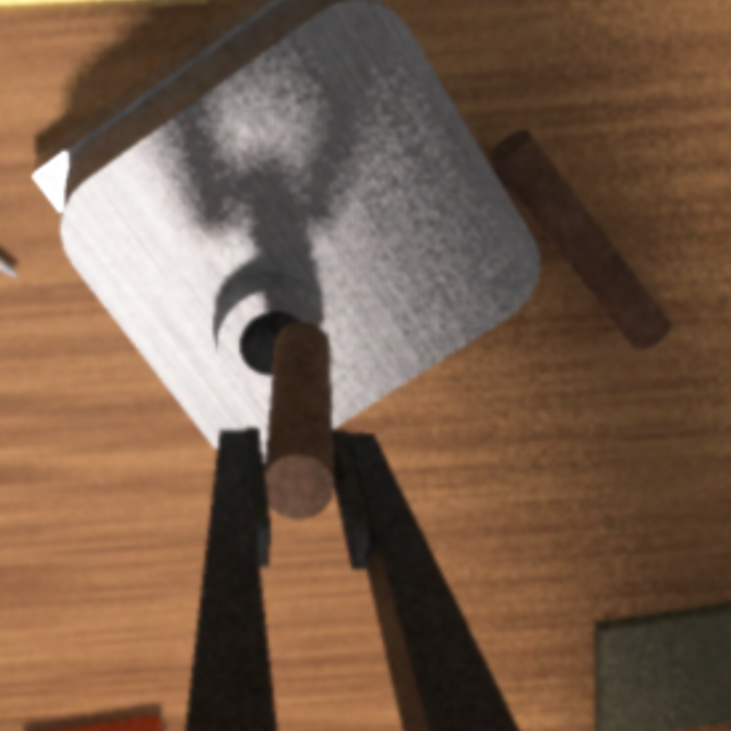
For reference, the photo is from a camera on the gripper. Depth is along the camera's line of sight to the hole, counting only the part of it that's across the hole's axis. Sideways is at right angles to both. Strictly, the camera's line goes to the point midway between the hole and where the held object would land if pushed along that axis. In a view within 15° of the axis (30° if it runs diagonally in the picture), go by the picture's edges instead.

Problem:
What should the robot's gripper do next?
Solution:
Swing the grasped pin's back end 8 deg to the right and 5 deg away from the viewer, pivoting on its tip. Shift the grasped pin 5 mm to the left and 1 mm away from the viewer. Then push it straight in.
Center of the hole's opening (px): [273, 343]
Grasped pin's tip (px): [302, 348]
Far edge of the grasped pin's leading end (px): [311, 372]
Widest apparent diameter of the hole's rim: 70 px
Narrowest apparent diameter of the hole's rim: 64 px
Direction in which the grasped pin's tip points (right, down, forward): [0.12, -0.41, 0.90]
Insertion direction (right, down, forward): [-0.04, -0.44, 0.90]
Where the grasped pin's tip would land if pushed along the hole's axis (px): [295, 329]
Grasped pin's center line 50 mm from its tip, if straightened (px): [350, 466]
